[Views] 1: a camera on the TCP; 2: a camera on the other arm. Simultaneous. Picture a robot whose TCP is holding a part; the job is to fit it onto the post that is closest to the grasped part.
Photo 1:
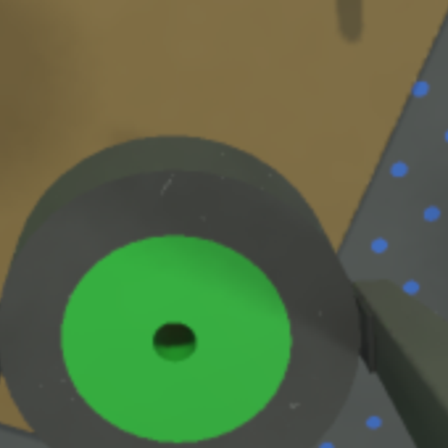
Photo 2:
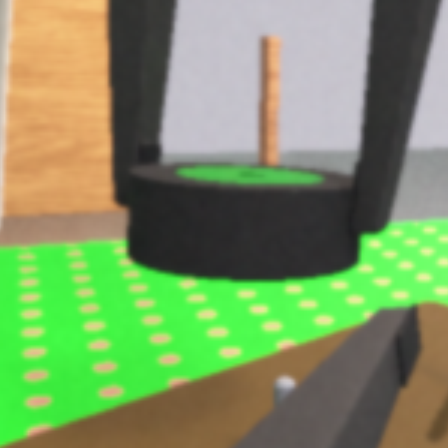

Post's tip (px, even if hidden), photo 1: [223, 223]
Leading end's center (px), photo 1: [169, 287]
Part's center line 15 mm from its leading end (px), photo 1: [173, 328]
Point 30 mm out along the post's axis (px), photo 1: [241, 301]
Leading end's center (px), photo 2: [246, 257]
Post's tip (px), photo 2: [284, 380]
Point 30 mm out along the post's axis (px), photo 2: [287, 255]
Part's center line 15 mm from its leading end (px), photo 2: [250, 194]
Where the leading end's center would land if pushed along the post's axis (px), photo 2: [244, 369]
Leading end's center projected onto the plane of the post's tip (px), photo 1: [163, 217]
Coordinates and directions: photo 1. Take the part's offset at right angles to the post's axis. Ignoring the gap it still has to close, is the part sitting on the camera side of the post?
Yes
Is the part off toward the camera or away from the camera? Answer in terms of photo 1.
toward the camera
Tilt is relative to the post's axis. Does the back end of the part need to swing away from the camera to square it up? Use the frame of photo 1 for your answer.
Yes
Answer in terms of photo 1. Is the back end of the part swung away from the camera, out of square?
No
